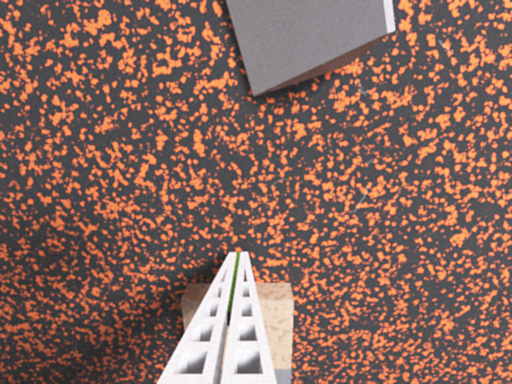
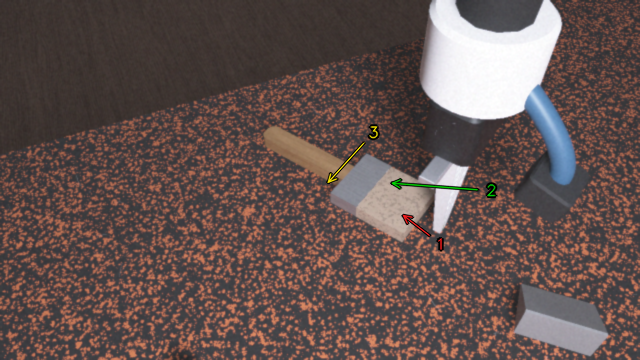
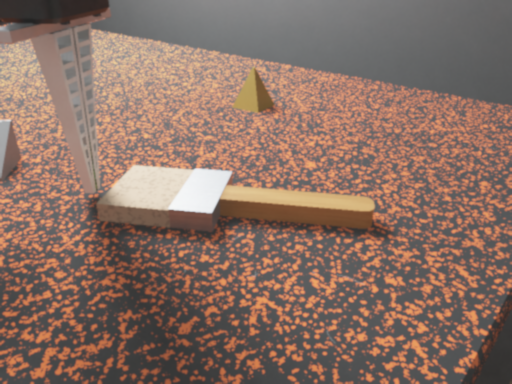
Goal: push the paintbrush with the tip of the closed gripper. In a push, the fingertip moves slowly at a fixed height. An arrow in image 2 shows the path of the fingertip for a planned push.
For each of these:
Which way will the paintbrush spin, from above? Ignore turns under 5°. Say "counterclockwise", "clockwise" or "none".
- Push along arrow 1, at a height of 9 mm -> none
